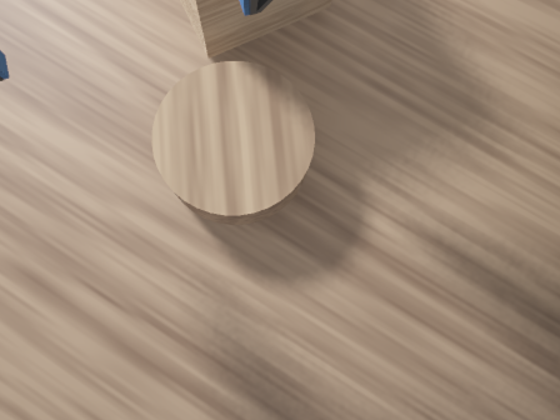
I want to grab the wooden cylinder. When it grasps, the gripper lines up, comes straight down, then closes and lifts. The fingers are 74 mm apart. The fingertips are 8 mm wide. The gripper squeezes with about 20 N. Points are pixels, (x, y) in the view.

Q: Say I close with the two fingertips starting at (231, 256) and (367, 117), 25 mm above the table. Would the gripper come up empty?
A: Yes.
